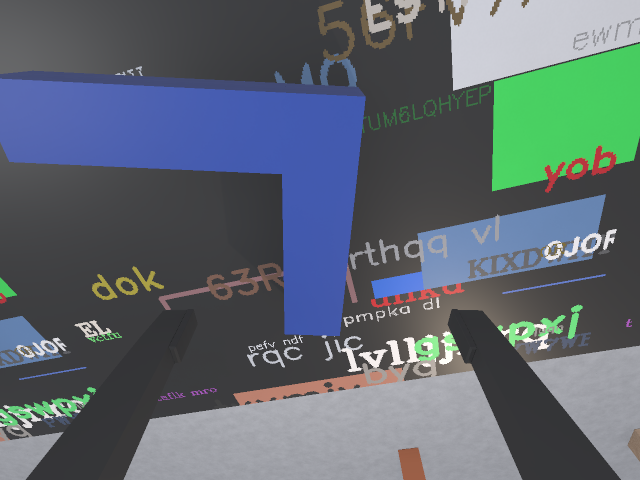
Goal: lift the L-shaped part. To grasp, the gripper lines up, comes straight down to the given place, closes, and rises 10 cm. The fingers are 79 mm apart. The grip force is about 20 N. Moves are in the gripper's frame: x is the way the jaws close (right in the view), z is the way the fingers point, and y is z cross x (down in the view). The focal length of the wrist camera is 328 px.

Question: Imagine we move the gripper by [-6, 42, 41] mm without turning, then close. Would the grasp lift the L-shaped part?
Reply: No

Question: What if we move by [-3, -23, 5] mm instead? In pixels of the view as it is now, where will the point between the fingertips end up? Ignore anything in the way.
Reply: [313, 245]

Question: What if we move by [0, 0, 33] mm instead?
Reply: [322, 255]

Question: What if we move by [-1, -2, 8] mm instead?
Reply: [320, 293]

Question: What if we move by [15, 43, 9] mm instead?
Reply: [359, 378]

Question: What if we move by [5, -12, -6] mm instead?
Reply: [341, 301]

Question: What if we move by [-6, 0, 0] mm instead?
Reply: [302, 316]

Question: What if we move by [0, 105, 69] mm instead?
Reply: [322, 357]

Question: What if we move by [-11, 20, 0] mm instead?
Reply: [291, 358]
